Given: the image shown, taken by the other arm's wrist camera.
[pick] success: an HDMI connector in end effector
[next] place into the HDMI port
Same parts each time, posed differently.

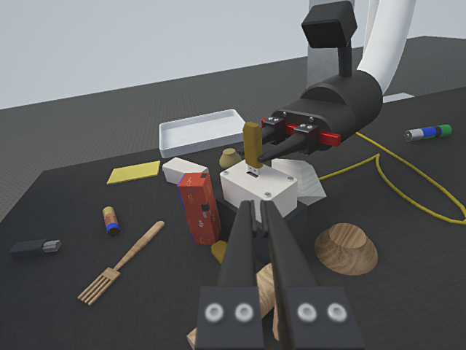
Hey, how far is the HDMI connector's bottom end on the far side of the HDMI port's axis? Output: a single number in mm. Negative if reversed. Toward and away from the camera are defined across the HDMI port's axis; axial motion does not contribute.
1.0
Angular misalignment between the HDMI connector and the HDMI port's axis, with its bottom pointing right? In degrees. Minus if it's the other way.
-1.3
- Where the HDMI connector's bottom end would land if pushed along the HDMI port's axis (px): (254,173)
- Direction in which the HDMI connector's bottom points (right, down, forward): [0.10, 0.82, 0.56]

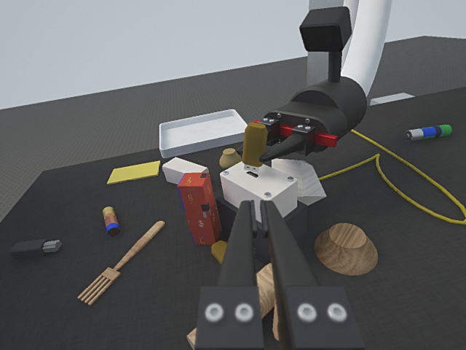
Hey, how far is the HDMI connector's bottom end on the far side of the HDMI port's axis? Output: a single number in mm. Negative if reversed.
-1.4
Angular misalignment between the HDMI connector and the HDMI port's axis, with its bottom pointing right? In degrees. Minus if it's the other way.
-9.6
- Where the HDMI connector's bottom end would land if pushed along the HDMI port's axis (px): (251,175)
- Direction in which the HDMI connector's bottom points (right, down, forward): [-0.04, 0.72, 0.69]

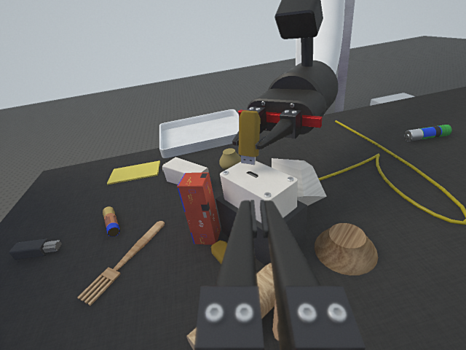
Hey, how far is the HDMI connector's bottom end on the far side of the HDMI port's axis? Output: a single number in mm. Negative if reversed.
5.9
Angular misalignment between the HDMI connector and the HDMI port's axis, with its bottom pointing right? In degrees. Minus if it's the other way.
-7.1
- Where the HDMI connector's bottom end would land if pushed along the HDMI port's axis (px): (249,171)
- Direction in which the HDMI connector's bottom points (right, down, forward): [0.00, 0.90, 0.43]

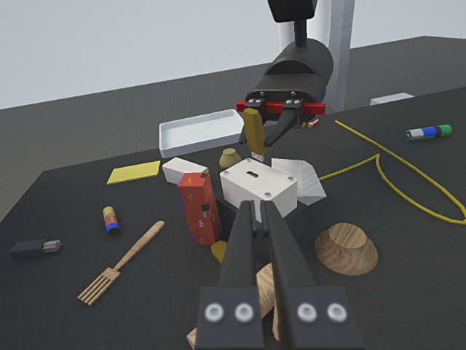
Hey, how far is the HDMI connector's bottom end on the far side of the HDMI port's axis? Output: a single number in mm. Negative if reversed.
6.2
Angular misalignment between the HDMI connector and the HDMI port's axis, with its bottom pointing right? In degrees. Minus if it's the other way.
4.0
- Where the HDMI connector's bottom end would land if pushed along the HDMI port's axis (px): (259,170)
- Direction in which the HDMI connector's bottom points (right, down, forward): [0.20, 0.75, 0.63]
